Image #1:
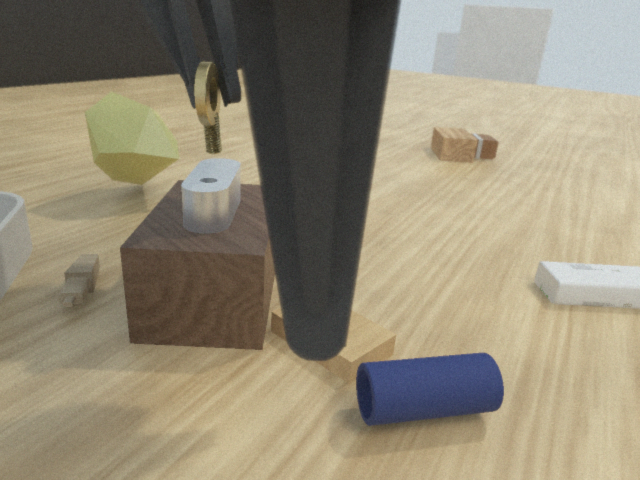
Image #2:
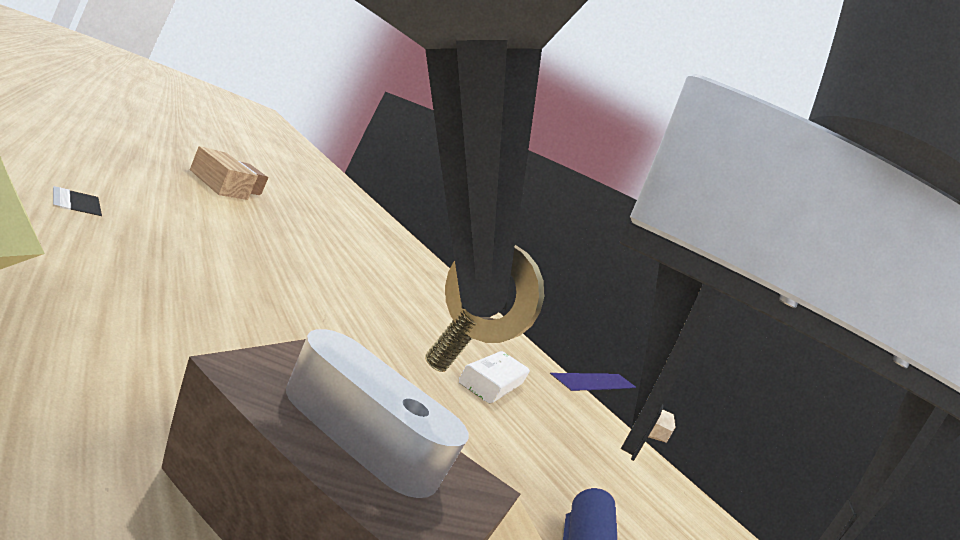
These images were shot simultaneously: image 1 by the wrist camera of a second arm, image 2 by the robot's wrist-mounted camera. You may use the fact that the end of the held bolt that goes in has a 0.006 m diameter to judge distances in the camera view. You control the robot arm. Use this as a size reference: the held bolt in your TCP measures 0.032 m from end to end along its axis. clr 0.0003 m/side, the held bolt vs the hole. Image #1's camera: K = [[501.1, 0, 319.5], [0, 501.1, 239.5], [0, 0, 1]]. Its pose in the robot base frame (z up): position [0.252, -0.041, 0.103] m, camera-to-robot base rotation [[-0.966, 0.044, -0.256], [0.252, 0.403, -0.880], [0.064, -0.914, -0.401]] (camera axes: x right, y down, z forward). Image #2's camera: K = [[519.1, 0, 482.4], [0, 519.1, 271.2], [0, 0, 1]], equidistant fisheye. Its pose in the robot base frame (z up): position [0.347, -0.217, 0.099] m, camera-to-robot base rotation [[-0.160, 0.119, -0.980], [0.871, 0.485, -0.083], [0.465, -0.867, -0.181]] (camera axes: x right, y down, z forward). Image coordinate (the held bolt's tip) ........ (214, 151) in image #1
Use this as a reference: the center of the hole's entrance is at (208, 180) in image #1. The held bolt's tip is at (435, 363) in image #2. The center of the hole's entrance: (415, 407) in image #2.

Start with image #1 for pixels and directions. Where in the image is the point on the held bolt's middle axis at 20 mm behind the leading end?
(208, 97)

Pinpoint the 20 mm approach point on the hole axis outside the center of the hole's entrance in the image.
(207, 126)

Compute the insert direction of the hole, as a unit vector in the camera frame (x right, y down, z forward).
[-0.06, 0.91, 0.40]

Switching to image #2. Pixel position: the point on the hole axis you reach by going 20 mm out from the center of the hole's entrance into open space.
(456, 332)

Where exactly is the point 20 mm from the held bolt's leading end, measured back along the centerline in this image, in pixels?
(490, 295)

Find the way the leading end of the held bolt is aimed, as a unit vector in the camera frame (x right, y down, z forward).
[-0.60, 0.75, 0.27]

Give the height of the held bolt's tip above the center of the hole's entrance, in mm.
11

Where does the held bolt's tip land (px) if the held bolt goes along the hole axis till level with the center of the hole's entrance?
(414, 401)

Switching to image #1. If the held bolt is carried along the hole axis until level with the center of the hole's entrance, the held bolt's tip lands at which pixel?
(214, 179)

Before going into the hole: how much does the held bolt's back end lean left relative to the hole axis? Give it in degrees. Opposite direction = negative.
+4

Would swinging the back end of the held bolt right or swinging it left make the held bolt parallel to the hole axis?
right

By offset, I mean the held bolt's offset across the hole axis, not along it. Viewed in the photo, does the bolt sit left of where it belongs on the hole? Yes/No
No

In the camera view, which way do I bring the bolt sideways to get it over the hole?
To the left

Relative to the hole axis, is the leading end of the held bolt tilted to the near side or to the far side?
far side

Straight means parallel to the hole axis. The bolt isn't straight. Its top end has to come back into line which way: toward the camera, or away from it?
away

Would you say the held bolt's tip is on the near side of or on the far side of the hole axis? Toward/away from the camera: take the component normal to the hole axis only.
far side
